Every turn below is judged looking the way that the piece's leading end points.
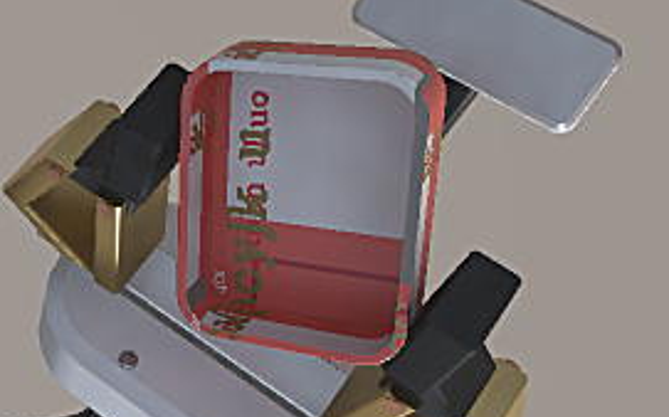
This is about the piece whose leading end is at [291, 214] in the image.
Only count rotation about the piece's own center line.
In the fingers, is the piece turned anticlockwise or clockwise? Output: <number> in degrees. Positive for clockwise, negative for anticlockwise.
27
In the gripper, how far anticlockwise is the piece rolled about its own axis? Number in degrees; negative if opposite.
-27
